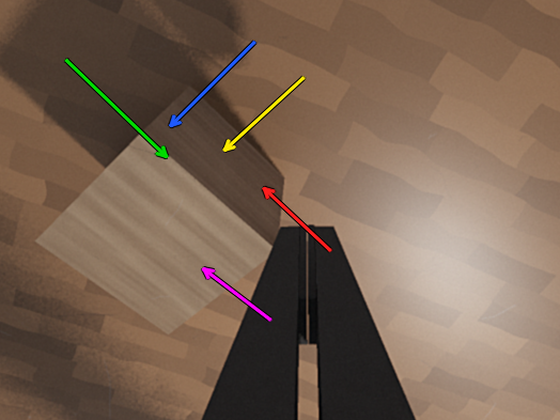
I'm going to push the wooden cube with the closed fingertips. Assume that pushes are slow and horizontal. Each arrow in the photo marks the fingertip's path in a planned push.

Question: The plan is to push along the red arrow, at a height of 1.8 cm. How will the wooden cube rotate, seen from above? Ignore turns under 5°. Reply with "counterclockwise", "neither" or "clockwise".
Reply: counterclockwise
